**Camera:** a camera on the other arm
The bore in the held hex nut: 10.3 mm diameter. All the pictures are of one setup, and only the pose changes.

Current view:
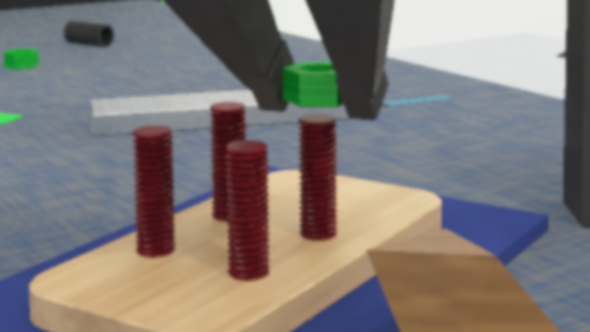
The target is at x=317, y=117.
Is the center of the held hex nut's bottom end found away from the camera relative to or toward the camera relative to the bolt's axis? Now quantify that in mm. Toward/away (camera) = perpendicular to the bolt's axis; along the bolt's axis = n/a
away, 1.4 mm

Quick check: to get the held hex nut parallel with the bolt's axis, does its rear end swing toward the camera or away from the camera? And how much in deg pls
0°

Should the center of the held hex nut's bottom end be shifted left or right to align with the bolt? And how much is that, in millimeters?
left, 0.6 mm

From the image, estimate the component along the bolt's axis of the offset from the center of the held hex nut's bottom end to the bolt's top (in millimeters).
4.1 mm

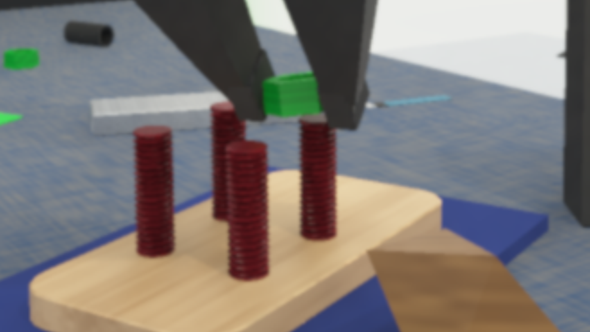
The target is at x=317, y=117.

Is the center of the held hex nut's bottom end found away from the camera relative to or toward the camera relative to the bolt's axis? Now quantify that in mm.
toward, 2.3 mm

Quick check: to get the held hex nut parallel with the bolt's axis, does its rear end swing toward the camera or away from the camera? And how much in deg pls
toward, 4°

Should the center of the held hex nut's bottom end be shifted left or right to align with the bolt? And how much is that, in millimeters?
right, 3.9 mm

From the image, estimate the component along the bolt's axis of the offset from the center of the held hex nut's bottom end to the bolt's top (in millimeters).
2.5 mm

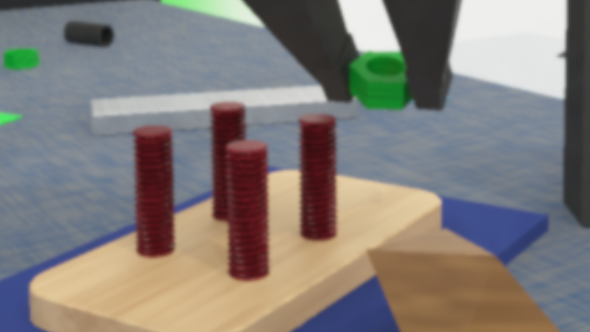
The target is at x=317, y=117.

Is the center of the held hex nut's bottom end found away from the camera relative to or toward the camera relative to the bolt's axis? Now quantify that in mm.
away, 13.8 mm

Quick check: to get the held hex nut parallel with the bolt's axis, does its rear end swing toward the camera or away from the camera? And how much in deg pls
away, 20°

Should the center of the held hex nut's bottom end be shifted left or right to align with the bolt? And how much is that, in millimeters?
left, 17.2 mm

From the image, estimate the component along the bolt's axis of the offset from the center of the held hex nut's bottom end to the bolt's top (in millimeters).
3.1 mm

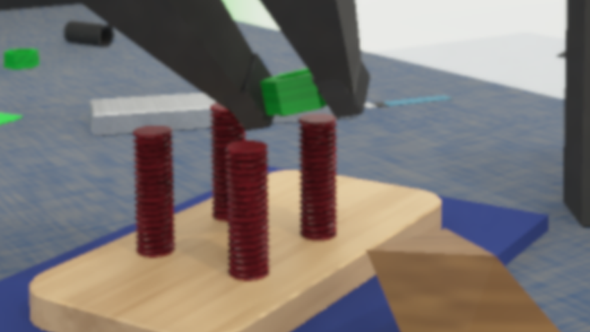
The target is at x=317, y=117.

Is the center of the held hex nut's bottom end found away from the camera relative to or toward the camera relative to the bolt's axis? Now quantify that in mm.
toward, 8.9 mm

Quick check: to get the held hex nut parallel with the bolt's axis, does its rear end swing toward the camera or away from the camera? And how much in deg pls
toward, 5°

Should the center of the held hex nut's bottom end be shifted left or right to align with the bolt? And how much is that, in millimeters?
right, 3.4 mm

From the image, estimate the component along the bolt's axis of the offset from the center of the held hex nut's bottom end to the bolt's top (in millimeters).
4.7 mm

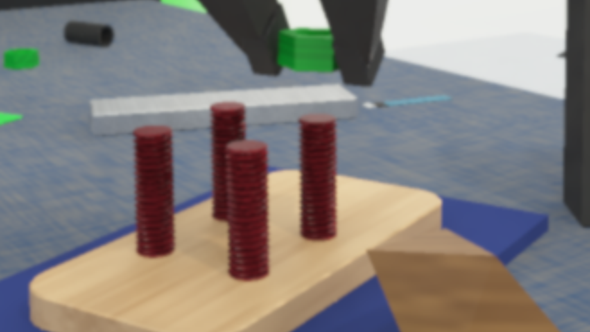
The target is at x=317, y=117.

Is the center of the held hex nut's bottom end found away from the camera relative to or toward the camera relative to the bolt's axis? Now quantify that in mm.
toward, 2.2 mm

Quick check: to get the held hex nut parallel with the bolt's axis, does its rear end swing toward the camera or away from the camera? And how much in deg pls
0°

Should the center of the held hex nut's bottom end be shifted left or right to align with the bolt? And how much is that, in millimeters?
right, 0.6 mm

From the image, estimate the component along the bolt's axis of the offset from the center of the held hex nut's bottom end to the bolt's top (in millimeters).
13.8 mm
